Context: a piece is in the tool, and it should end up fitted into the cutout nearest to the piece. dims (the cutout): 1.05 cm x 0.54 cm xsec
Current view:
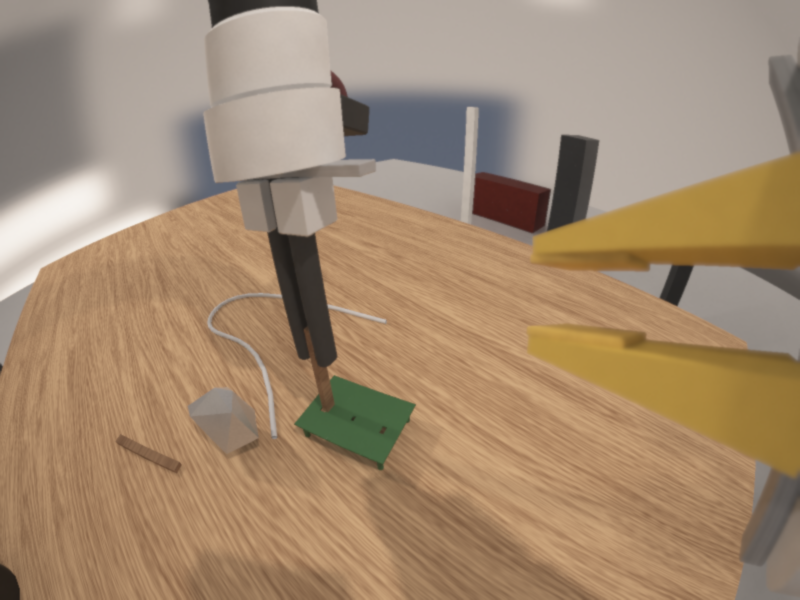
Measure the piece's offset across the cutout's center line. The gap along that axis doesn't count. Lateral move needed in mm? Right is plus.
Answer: -2.6 mm
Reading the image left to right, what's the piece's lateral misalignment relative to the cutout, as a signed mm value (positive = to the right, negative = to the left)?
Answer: +2.6 mm
